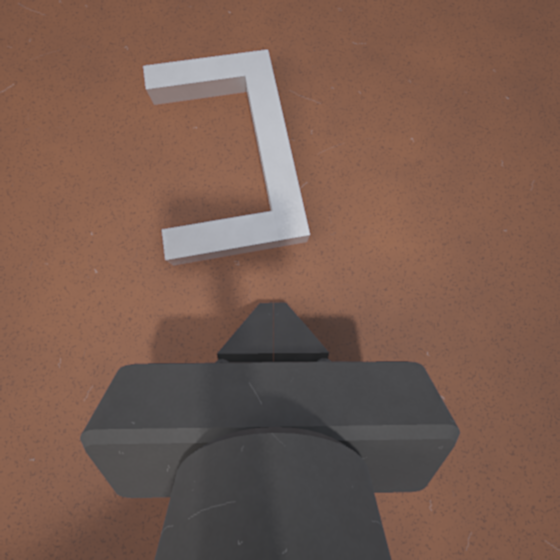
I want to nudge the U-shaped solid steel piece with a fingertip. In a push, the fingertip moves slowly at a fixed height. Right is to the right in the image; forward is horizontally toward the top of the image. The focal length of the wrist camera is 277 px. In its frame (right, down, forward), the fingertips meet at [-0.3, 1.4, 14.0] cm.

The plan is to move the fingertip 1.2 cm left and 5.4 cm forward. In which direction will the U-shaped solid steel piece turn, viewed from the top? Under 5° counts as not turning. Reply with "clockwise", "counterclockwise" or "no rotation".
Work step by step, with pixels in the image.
The push goes from [273, 308] to [252, 209].
In the image, it goes mostly up.
The center of mass is at [241, 148].
The push's line passes through the center of mass.
Pushing up, through the center of mass, slides it with almost no turn.
Answer: no rotation
